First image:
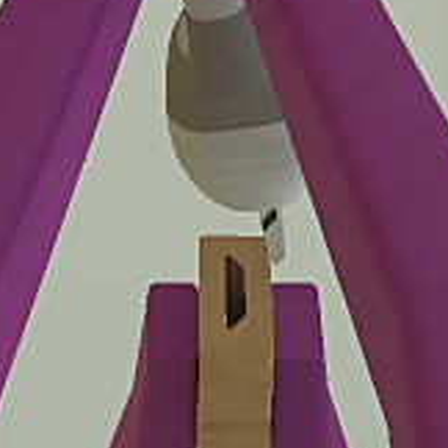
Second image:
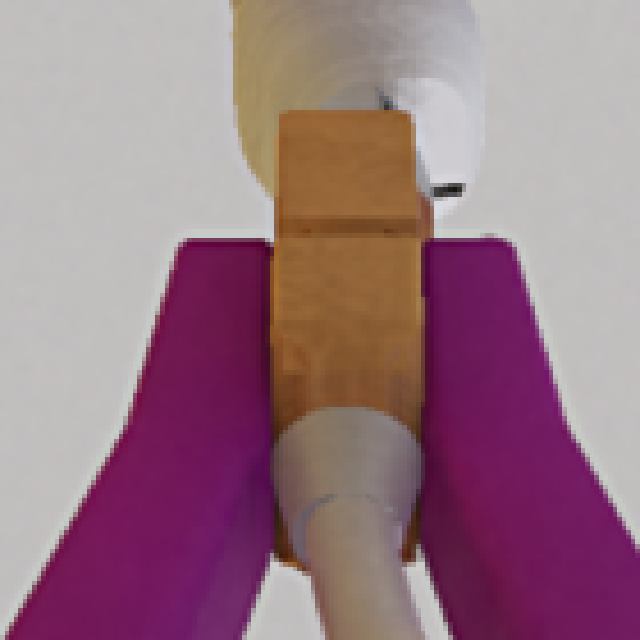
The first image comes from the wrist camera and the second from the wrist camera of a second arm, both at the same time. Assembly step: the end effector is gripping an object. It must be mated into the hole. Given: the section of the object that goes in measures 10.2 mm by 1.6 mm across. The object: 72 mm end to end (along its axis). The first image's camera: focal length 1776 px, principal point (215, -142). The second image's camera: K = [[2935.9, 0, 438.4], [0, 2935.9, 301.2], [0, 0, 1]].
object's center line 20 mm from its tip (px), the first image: (248, 108)
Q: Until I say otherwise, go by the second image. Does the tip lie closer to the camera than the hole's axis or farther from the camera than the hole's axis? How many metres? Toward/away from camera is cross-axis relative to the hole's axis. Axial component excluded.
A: 0.0035 m farther
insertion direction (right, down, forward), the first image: [-0.01, 0.82, 0.57]
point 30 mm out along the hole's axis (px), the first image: (241, 90)
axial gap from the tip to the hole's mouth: 0.0043 m
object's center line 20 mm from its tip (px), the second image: (360, 90)
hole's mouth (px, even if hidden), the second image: (346, 229)
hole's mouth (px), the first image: (235, 291)
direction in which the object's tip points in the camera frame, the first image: [0.18, 0.82, 0.54]
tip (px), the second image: (425, 237)
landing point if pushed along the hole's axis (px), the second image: (426, 275)
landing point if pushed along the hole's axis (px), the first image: (278, 268)
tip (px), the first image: (279, 242)
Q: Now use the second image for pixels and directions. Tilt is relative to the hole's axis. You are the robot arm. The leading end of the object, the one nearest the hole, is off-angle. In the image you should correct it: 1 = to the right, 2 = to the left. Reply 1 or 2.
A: 2
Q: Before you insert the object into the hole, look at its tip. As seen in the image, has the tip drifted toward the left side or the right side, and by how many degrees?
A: The right side, 11 degrees
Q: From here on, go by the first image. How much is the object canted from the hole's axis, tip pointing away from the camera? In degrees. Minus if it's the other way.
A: -1
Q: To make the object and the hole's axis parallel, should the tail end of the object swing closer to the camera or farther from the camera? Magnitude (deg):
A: 1° closer
